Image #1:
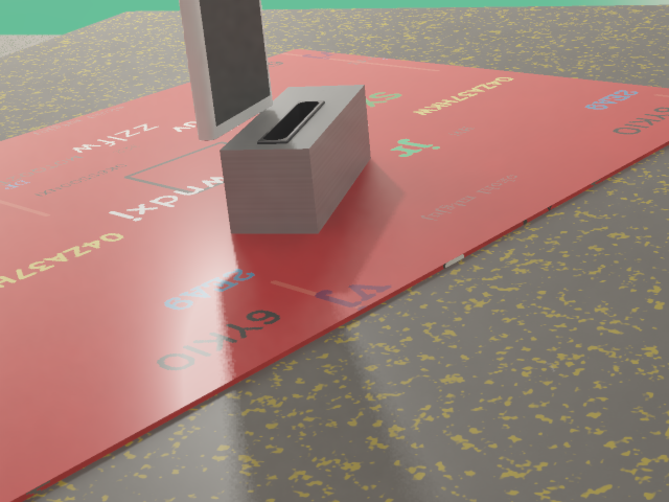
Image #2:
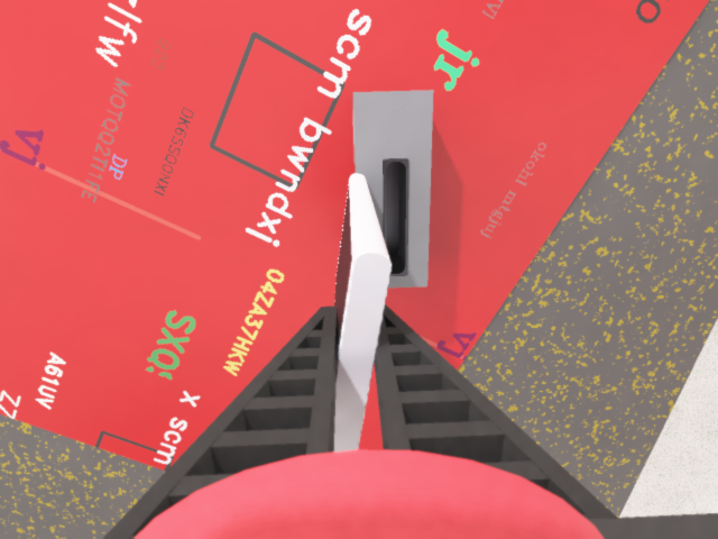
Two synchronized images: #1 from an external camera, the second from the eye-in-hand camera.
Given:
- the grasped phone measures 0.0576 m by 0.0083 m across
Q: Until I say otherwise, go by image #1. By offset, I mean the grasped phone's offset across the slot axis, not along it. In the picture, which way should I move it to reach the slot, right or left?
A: right

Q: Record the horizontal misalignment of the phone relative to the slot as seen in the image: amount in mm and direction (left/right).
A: 23.7 mm left

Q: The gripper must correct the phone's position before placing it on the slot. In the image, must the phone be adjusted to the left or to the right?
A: To the right

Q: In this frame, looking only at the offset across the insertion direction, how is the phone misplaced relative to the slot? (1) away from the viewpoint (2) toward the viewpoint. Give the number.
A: 1
